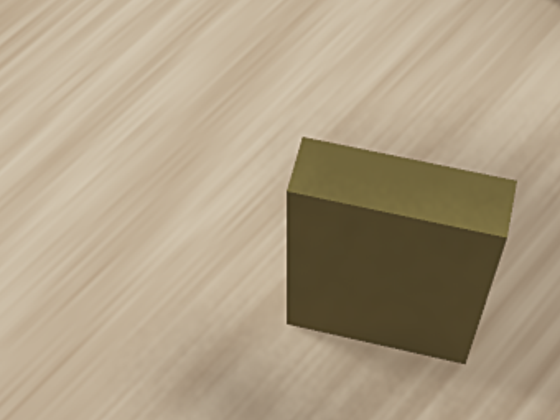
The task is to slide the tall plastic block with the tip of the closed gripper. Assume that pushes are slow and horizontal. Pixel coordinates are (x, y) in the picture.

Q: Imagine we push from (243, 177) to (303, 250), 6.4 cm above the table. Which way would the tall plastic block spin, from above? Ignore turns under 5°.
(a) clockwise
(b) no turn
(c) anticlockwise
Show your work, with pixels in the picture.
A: In the picture, it goes mostly down.
The center of mass is at (390, 259). Projected to the push's height, it's at (394, 234).
The push's line passes left of the center of mass.
Pushing down, left of the center of mass, turns it counterclockwise.
Answer: c
